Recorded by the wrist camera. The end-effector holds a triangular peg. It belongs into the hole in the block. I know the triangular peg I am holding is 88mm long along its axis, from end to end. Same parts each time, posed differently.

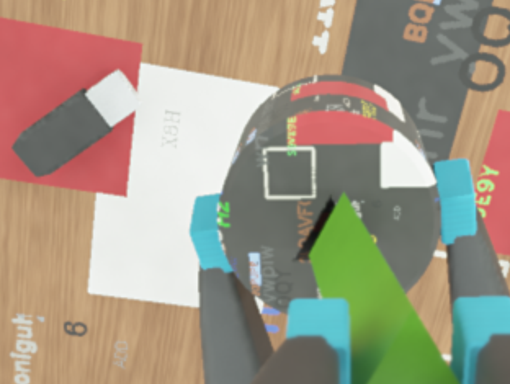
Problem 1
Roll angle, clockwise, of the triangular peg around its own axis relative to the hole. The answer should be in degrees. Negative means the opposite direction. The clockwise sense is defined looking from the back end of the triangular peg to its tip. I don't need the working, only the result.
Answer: 0
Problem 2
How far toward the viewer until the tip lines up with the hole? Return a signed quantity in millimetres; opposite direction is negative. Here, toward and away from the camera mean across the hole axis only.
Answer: -3.1
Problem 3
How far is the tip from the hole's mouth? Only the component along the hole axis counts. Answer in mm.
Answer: 3.6 mm

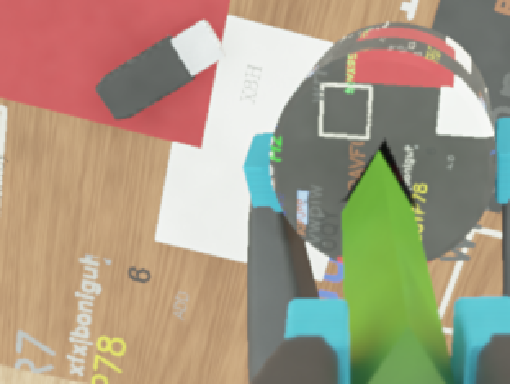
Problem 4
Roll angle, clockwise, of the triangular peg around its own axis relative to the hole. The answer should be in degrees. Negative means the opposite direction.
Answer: -3
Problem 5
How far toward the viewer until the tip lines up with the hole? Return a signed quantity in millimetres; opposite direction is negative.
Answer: -0.3
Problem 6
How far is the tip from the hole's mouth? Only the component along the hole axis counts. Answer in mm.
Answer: 7.0 mm

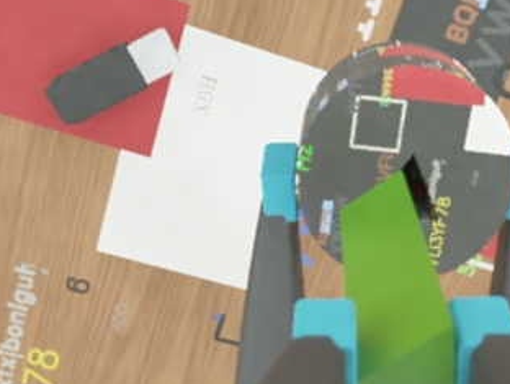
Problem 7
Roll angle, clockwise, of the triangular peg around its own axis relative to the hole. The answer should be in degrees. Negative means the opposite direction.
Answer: +19
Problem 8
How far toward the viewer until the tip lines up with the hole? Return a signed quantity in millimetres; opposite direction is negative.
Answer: -2.7
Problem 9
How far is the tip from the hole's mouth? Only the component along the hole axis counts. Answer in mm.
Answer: 10.9 mm

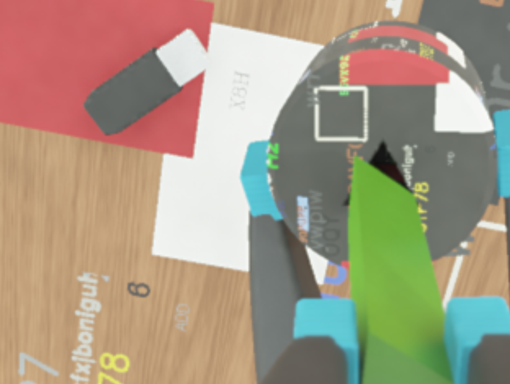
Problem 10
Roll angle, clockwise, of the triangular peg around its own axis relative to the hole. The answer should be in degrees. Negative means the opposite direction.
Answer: -25
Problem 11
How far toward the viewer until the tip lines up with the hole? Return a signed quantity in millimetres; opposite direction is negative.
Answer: +0.6
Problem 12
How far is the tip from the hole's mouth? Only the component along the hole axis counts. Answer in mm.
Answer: 4.2 mm

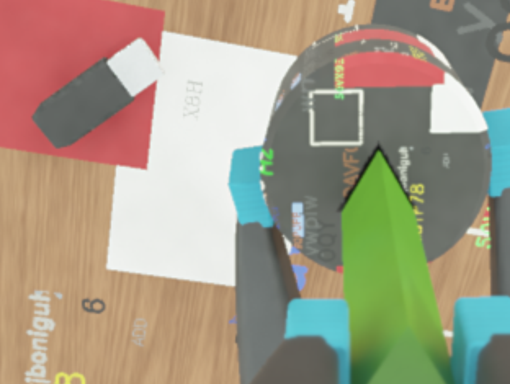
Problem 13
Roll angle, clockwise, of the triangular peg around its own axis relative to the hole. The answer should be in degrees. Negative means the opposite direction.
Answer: 0
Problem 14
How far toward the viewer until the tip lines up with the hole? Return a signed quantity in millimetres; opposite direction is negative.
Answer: 0.0
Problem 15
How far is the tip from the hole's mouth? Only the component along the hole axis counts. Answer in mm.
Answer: 2.6 mm

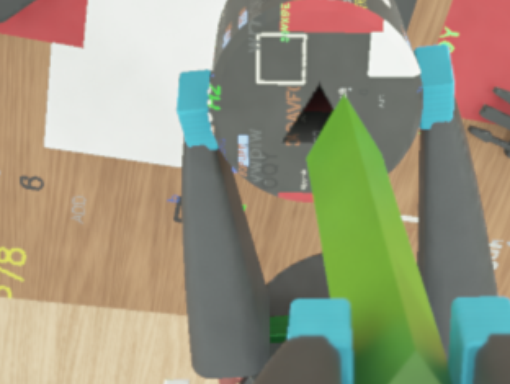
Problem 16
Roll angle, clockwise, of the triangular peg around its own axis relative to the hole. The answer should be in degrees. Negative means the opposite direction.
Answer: -3
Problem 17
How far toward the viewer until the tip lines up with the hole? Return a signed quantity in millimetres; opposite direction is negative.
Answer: -9.1
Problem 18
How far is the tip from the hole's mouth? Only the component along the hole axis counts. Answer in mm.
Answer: 26.5 mm

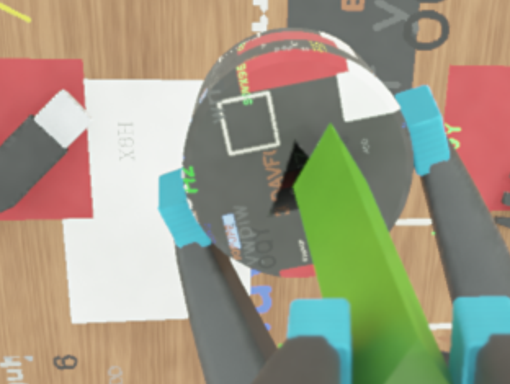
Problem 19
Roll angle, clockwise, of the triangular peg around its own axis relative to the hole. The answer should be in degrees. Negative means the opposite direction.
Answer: +9
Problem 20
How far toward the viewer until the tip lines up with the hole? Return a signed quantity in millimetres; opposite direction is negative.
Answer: -4.6
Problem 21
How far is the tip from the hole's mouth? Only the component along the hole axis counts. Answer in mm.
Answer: 3.7 mm

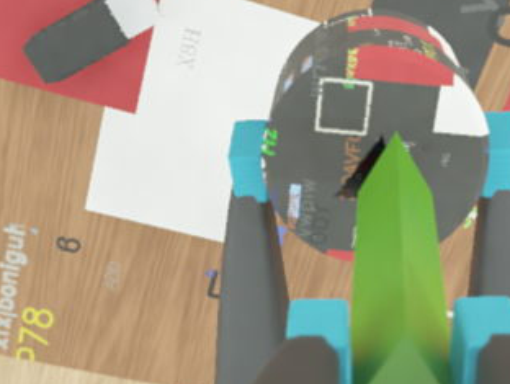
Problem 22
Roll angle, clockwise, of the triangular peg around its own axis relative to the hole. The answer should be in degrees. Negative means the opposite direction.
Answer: -6
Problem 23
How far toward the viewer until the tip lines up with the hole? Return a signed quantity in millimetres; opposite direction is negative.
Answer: -3.9
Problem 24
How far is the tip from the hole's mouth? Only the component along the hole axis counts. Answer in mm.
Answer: 7.5 mm
